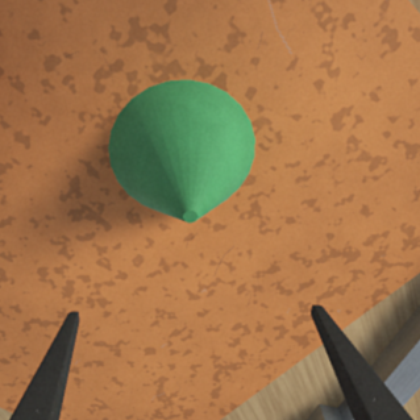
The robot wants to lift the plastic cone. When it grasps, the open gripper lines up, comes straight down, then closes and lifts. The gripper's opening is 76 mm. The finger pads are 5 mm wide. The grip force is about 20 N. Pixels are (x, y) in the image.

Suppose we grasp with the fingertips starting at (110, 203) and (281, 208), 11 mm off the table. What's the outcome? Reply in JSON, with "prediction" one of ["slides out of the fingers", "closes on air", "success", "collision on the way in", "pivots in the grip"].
{"prediction": "slides out of the fingers"}
